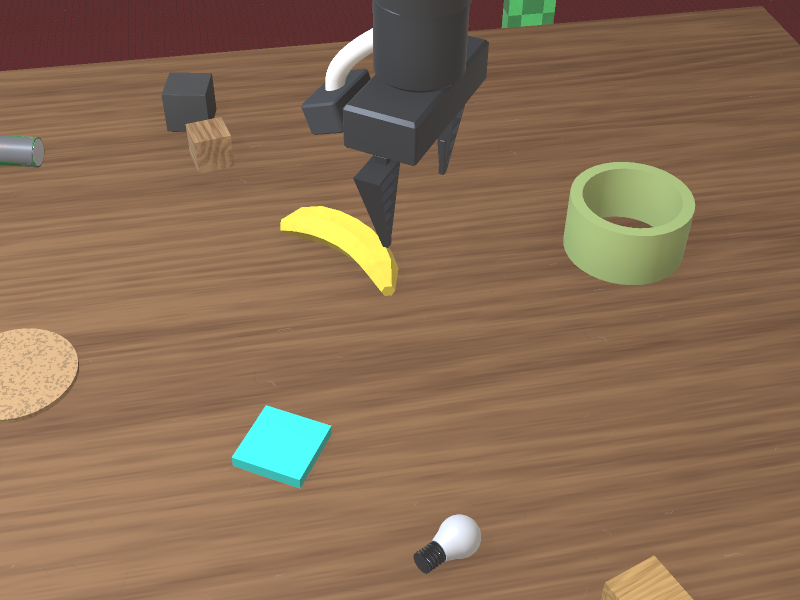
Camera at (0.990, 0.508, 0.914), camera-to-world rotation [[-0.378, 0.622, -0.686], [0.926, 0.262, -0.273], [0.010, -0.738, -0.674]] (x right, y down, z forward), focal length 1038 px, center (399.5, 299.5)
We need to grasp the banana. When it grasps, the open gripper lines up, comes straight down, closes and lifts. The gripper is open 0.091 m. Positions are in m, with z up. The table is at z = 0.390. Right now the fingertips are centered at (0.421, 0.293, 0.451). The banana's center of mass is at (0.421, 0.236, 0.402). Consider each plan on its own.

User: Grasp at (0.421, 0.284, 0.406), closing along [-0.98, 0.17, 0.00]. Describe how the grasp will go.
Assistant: It slips out as the fingers close.

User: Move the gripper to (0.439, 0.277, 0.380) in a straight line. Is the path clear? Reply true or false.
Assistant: false

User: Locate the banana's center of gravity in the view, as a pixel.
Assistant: (346, 240)

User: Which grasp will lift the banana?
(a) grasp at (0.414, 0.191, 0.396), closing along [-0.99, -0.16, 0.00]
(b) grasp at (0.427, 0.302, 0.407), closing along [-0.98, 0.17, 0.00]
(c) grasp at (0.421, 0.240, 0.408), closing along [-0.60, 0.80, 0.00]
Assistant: (a)
